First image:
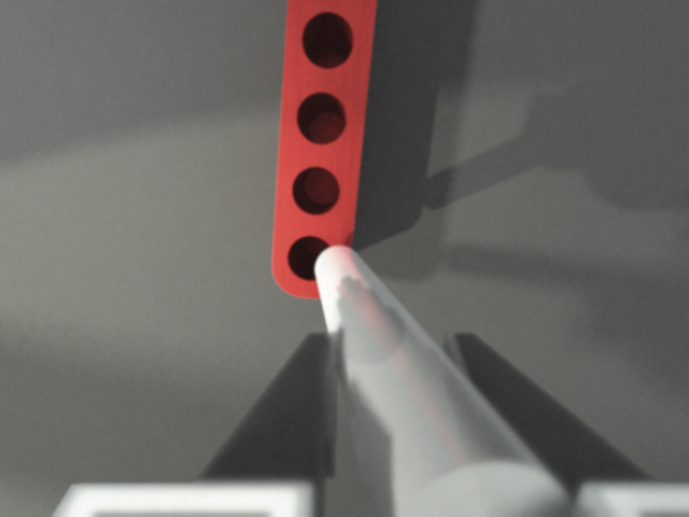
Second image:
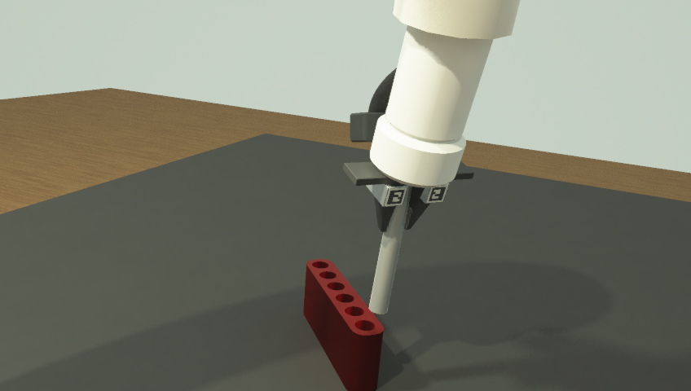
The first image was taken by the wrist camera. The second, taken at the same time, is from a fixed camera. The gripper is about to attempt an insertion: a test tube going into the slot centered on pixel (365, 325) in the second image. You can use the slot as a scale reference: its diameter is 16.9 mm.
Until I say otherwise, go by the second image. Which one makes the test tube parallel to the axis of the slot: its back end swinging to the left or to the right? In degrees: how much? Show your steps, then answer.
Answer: Tip at (377, 310)
50 mm back along its center line: (389, 253)
If it were straight, that would be at (383, 254)
The difference has a component of 5.1 px to the right
At about 1.25 px/mm, that's 5.1 / 1.25 = 4.1 mm
Its back end leans asin(4.1 / 50) = 5° that way, so its tip points to the left
Answer: 5° left
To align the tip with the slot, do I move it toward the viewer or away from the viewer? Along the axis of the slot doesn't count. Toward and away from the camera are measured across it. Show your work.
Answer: The second image: tip at (377, 310), slot at (365, 325)
The first image: tip at (338, 268), slot at (310, 258)
Let g be the gap along the axis, d the offset away from the second image's camera, and s the offset to the right in the second image
s ≈ 9.3 mm
In the second image it looks 12.7 mm out along the axis: 0.87 g + 0.5 d - 0.01 s = 12.7
In the first image it looks -0.3 mm out along the axis: 0.23 g - 0.96 d + 0.16 s = -0.3
Solving: g = 12.0 mm, d = 4.7 mm
Answer: toward
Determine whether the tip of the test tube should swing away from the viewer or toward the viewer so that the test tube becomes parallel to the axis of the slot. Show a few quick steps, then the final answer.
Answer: Tip at (377, 310)
50 mm back along its center line: (389, 253)
If it were straight, that would be at (383, 254)
The difference has a component of 2.2 px away from the viewer
At about 0.48 px/mm, that's 2.2 / 0.48 = 4.6 mm
Its back end leans asin(4.6 / 50) = 5° that way, so its tip points toward the viewer
Answer: away
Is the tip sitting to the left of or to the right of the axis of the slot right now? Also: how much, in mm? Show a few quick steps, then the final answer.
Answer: Tip at (377, 310), slot at (365, 325)
Gap along the axis ≈ 12.0 mm
Pushed straight in, it lands at (376, 323)
Its miss has a component of 11.3 px to the right
Scale that way ≈ 1.22 px/mm
Offset = 11.3 / 1.22 = 9.3 mm
Answer: 9.3 mm right
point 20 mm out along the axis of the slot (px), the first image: (305, 272)
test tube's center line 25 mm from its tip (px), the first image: (348, 287)
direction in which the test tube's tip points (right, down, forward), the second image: [-0.17, 0.96, 0.21]
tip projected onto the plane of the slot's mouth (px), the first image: (339, 260)
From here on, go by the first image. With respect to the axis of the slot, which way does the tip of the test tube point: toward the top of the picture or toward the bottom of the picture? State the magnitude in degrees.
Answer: 2° down
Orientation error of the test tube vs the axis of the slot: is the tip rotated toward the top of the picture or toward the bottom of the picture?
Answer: down
